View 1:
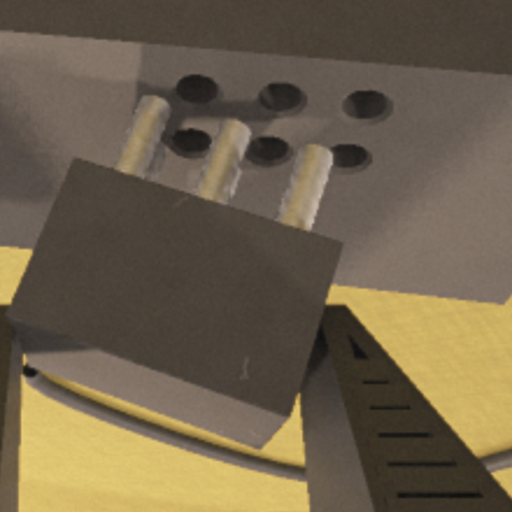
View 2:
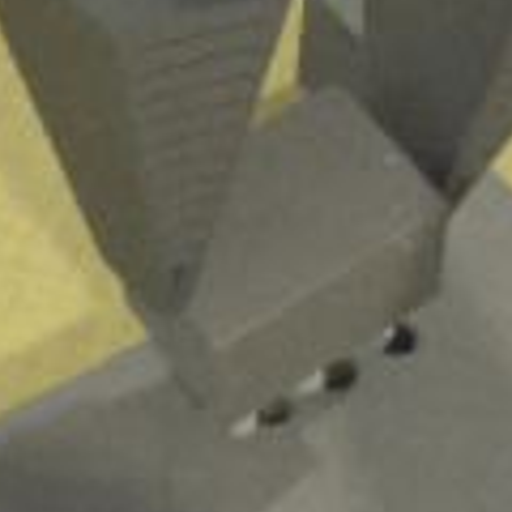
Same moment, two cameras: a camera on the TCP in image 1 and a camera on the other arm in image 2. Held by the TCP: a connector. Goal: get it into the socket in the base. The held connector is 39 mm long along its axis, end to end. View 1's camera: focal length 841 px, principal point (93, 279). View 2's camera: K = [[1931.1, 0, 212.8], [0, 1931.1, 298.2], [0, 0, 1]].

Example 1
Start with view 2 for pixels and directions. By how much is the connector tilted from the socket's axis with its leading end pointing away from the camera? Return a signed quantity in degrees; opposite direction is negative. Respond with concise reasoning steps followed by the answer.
Leading end at (284, 349)
30 mm back along its center line: (279, 244)
If it were straight, that would be at (299, 203)
The difference has a component of 37.6 px towards the camera
At about 5.12 px/mm, that's 37.6 / 5.12 = 7.3 mm
Its back end leans asin(7.3 / 30) = 14° that way, so its leading end points away from the camera
Final answer: 14
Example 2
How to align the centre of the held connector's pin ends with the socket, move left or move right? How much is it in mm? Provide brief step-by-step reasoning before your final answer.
Leading end at (284, 349), socket at (309, 346)
Gap along the axis ≈ 4.1 mm
Pushed straight in, it lands at (282, 367)
Its miss has a component of 24.6 px left
Scale that way ≈ 6.64 px/mm
Offset = 24.6 / 6.64 = 3.7 mm
Final answer: 3.7 mm right
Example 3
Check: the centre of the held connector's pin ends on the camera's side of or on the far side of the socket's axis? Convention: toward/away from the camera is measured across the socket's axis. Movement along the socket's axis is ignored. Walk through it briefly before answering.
View 2: leading end at (284, 349), socket at (309, 346)
View 1: leading end at (230, 149), socket at (273, 127)
Let g be the gap along the axis, d the offset away from view 2's camera, and s the offset to the right in view 2
s ≈ -3.7 mm
In view 2 it looks -0.9 mm out along the axis: 0.67 g + 0.74 d + 0.01 s = -0.9
In view 1 it looks 3.5 mm out along the axis: 0.77 g - 0.42 d + 0.47 s = 3.5
Solving: g = 4.1 mm, d = -4.9 mm
Final answer: camera's side
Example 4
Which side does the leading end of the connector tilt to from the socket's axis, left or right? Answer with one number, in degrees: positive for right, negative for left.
4
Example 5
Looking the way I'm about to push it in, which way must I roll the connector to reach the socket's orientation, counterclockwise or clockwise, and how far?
Counterclockwise, 2°.
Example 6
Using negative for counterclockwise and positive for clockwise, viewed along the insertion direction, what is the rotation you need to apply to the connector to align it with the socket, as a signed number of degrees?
-2°
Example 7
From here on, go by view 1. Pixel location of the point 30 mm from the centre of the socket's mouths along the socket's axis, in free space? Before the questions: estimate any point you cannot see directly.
(260, 303)
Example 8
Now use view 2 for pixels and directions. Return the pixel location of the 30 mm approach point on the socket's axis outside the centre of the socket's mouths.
(326, 203)
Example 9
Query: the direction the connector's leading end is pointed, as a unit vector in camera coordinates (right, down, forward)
[0.05, 0.50, 0.87]
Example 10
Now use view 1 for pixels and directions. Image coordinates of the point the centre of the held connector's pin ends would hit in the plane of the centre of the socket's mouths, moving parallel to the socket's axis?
(232, 128)
